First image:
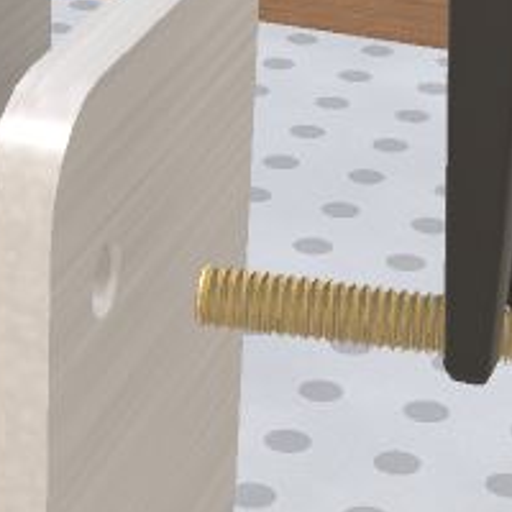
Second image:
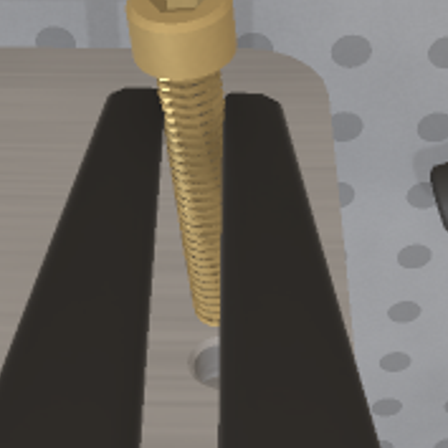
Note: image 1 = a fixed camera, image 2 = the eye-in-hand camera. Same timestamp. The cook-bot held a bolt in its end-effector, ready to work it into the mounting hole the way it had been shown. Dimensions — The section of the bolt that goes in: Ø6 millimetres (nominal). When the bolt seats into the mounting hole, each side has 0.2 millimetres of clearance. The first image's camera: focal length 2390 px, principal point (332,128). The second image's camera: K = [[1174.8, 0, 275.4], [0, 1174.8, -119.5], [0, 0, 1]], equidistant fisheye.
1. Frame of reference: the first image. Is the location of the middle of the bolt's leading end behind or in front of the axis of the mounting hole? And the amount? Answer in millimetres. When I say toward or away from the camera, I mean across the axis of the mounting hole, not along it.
in front, 0.2 mm
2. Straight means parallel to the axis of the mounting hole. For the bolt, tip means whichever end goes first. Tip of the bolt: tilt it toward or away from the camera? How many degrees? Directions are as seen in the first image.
Away, 3.7°
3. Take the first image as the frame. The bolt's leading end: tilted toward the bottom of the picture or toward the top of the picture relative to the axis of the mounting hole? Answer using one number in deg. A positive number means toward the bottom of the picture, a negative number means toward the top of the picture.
2.2
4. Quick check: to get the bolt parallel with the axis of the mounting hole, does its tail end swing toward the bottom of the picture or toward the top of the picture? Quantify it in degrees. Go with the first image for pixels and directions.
down, 2.2°
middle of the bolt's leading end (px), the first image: (202,294)
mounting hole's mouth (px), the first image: (106,278)
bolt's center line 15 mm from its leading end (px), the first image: (360,315)
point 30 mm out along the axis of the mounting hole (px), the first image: (417,330)
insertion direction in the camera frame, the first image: [-0.97, -0.15, 0.21]
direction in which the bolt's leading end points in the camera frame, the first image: [-0.98, -0.11, 0.15]
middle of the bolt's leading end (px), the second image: (221,307)
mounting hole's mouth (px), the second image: (221,362)
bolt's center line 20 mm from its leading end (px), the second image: (201,171)
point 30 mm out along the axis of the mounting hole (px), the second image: (215,166)
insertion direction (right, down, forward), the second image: [-0.01, 0.89, 0.47]
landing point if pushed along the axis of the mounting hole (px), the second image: (223,362)
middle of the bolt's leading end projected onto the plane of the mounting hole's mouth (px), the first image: (105,278)
